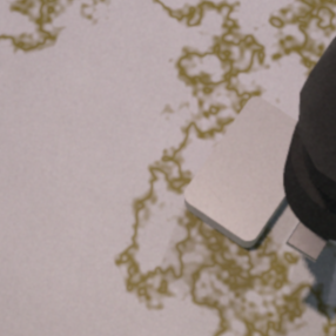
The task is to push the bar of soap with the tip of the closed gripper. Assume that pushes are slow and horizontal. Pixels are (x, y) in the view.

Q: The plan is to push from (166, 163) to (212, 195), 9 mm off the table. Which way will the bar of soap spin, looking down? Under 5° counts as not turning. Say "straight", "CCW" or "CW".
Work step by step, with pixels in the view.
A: In the view, it goes mostly right.
The center of mass is at (251, 172).
The push's line passes below the center of mass.
Pushing right, below the center of mass, turns it counterclockwise.
Answer: CCW
